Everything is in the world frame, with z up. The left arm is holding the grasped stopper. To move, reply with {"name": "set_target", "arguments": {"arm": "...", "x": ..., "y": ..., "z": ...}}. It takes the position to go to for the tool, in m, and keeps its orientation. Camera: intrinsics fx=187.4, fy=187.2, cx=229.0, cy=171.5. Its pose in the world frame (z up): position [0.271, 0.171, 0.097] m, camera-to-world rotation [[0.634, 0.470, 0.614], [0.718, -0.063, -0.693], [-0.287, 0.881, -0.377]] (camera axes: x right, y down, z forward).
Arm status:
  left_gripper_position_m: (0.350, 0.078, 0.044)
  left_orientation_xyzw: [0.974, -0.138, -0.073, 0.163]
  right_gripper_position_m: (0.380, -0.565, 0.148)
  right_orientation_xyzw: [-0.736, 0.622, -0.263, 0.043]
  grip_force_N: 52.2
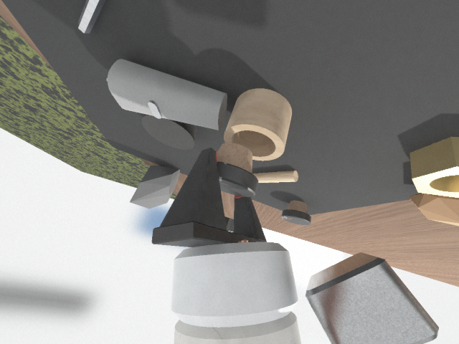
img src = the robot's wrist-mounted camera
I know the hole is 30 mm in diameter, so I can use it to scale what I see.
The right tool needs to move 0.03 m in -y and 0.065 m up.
{"name": "set_target", "arguments": {"arm": "right", "x": 0.380, "y": -0.595, "z": 0.213}}

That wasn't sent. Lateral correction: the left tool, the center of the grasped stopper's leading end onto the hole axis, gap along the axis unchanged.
{"name": "set_target", "arguments": {"arm": "left", "x": 0.350, "y": 0.092, "z": 0.044}}
